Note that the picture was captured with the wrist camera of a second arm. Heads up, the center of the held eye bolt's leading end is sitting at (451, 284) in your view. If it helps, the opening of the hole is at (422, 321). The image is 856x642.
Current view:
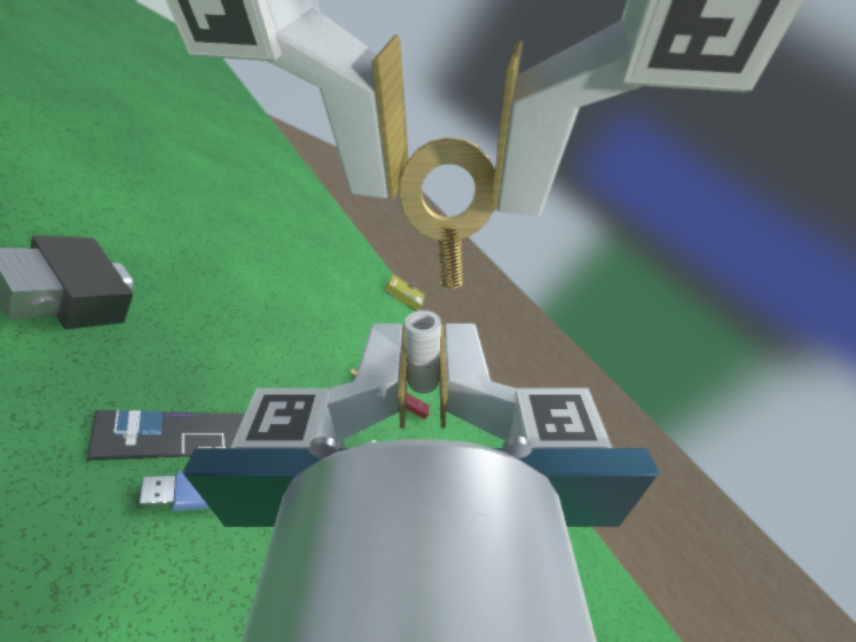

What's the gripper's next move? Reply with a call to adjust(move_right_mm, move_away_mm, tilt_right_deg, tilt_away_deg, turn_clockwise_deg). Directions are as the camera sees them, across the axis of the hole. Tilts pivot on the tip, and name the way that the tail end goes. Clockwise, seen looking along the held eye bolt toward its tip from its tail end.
adjust(-7.2, -7.4, 4, -10, 0)
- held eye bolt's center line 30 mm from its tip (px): (447, 163)
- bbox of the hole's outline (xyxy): [410, 314, 434, 329]
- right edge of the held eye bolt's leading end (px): (462, 283)
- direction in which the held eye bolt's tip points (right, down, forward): [0.06, 0.86, 0.50]
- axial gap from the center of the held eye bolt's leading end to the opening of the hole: 7.0 mm
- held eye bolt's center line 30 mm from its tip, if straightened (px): (456, 168)
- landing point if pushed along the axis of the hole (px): (450, 305)
